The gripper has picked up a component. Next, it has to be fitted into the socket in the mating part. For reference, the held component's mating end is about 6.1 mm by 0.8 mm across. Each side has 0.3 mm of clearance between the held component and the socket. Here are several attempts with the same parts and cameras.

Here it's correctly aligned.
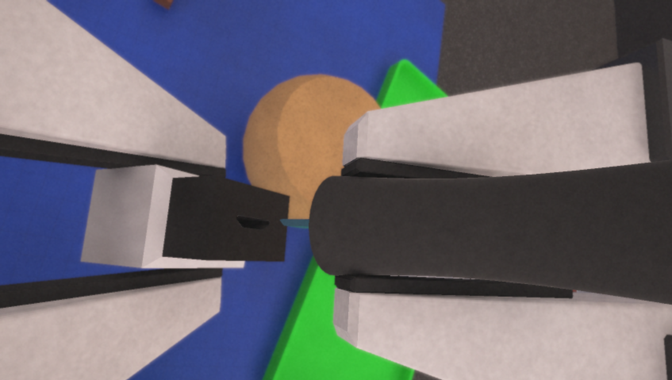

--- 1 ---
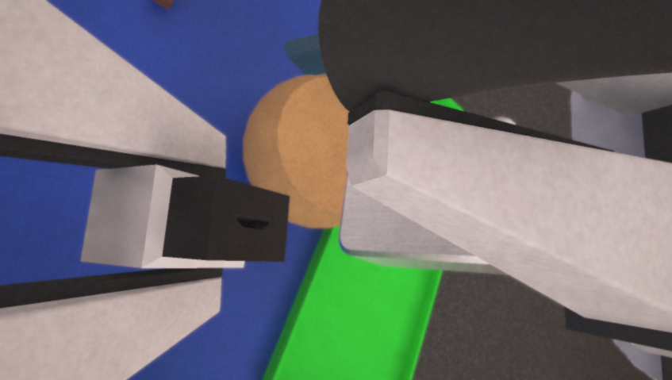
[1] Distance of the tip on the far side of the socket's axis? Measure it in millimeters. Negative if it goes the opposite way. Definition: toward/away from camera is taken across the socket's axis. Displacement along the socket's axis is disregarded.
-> -5.2

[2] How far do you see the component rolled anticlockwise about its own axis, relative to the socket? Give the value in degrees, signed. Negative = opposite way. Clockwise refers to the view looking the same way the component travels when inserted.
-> -7.0

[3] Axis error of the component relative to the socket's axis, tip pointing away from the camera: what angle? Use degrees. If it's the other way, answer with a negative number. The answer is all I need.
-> 1.9

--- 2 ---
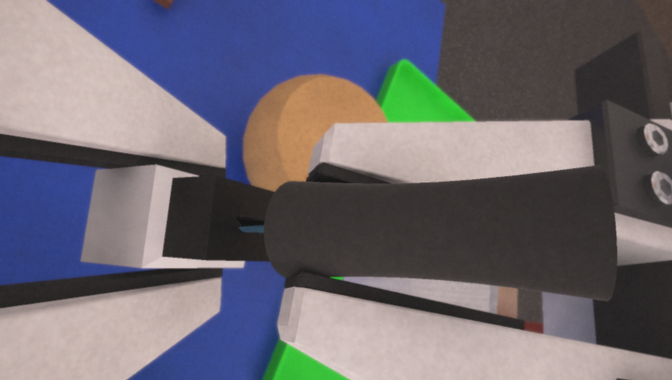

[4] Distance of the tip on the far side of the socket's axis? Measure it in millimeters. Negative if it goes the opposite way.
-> -1.6

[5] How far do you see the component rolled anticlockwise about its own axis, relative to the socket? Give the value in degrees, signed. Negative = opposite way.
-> 7.9

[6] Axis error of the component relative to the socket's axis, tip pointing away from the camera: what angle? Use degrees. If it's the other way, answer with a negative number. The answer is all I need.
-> -3.0

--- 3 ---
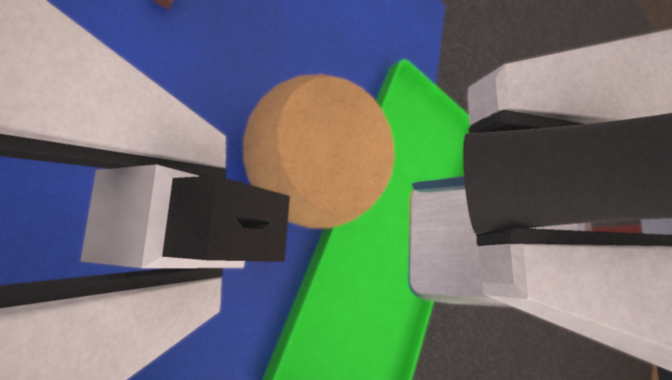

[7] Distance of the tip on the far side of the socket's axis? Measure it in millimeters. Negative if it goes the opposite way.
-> 6.4

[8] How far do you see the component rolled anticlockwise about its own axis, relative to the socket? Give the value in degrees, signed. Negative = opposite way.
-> 3.3

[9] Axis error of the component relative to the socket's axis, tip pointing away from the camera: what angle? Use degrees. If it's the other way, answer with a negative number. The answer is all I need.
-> -1.8
